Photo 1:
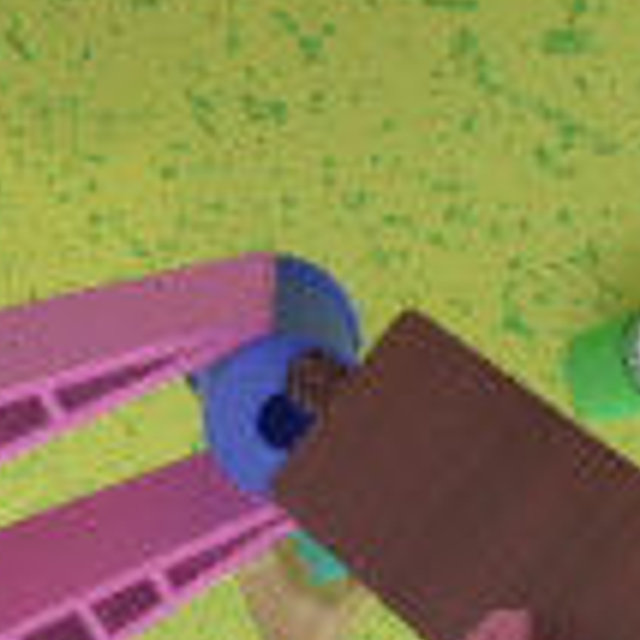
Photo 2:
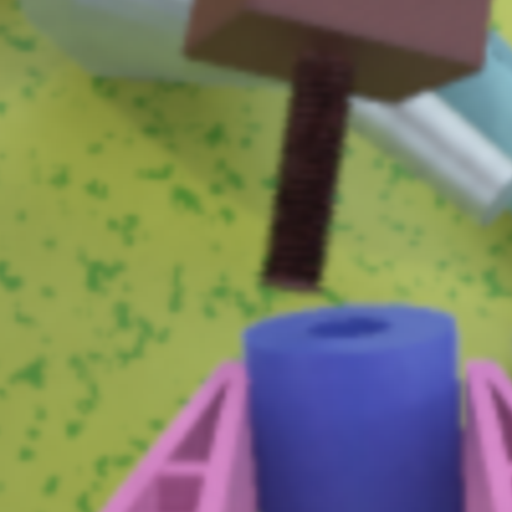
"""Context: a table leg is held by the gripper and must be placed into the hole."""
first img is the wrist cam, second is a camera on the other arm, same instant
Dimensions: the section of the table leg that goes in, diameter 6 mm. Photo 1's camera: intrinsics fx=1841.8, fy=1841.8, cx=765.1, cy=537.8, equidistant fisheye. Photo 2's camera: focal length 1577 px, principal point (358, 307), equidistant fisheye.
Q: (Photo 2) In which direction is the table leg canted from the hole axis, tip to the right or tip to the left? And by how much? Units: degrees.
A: Left, 13°

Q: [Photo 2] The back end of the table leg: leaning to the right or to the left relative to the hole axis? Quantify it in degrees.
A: Right, 13°

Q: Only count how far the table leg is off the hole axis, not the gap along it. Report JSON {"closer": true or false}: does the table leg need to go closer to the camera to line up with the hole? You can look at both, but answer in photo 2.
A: {"closer": true}

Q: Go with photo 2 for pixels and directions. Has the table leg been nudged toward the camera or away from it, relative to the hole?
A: Away from it

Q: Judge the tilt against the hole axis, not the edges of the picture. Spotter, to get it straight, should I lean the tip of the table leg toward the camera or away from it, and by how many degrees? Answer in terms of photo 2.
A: Away from the camera, 17°
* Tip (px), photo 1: (307, 373)
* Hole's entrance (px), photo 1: (289, 421)
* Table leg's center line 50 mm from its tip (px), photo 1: (589, 601)
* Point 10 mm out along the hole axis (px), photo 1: (298, 459)
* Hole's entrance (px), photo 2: (349, 327)
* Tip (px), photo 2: (290, 289)
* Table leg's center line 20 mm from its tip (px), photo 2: (326, 64)
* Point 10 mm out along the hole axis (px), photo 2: (340, 209)
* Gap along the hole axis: 3 mm
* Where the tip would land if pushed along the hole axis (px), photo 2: (292, 320)
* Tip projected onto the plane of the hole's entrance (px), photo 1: (304, 364)
